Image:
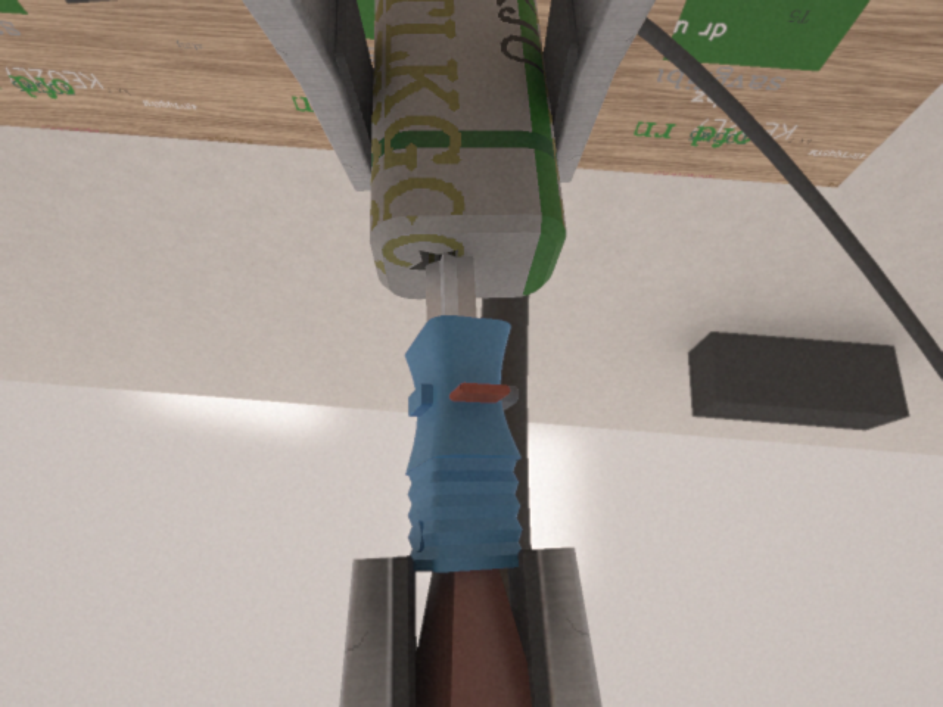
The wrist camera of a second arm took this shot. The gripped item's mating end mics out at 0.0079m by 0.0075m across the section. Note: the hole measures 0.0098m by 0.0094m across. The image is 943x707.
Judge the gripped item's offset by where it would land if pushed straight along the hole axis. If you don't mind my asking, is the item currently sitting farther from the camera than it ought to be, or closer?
closer
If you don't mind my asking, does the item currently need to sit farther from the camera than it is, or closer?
farther
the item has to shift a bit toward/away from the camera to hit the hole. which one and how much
away, 1.5 mm
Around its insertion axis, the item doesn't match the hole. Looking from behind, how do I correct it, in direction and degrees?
Counter-clockwise by 17°
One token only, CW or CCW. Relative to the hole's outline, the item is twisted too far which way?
CW
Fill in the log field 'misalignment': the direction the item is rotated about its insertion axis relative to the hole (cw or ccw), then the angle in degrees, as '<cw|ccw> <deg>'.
cw 17
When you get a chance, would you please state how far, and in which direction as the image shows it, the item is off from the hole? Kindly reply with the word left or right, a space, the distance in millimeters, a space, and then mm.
right 2.0 mm
